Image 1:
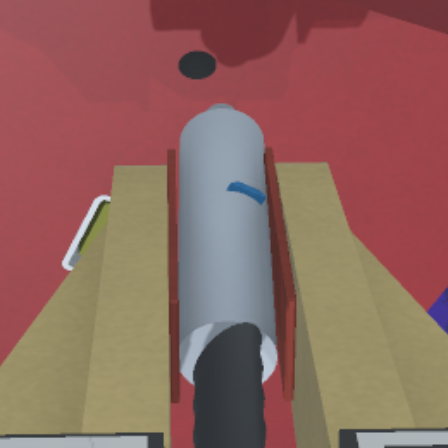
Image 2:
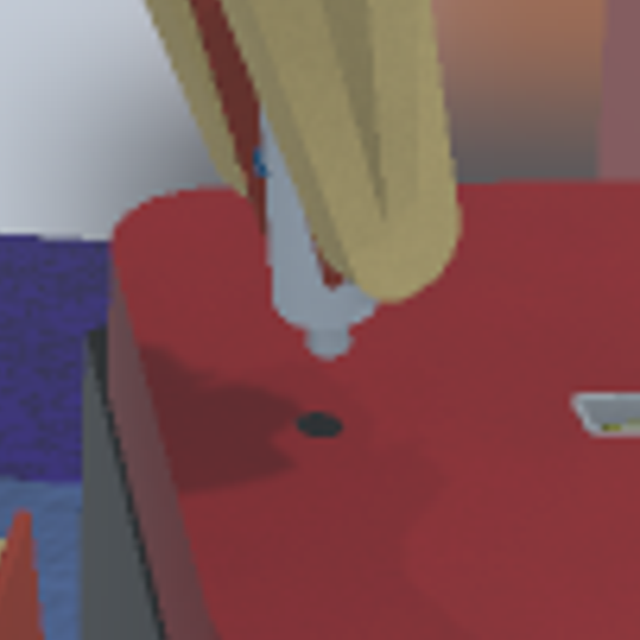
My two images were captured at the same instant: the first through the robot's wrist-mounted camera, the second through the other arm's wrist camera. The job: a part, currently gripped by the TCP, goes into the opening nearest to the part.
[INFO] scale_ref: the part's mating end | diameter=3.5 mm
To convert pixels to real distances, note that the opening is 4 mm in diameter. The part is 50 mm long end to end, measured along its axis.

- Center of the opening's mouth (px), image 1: (197, 65)
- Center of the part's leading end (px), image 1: (221, 116)
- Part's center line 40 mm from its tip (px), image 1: (228, 402)
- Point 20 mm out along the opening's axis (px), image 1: (202, 207)
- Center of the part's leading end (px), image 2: (328, 345)
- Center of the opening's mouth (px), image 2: (319, 425)
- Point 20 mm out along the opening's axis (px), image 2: (337, 204)
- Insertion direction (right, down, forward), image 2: [-0.11, 0.82, 0.57]
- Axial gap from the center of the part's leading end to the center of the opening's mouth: 6 mm
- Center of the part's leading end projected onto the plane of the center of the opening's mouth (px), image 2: (323, 406)
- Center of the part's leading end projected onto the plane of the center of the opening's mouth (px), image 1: (219, 78)

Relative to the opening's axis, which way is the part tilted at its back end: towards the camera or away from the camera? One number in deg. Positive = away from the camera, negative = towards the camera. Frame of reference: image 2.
-6

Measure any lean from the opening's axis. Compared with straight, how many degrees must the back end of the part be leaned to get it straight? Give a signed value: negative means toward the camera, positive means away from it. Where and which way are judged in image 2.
+6°

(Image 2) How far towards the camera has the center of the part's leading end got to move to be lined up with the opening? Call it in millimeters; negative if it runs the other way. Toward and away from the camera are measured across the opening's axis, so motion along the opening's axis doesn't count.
3

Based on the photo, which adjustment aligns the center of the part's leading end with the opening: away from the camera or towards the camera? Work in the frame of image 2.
Towards

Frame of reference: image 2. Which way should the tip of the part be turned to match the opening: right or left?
Left
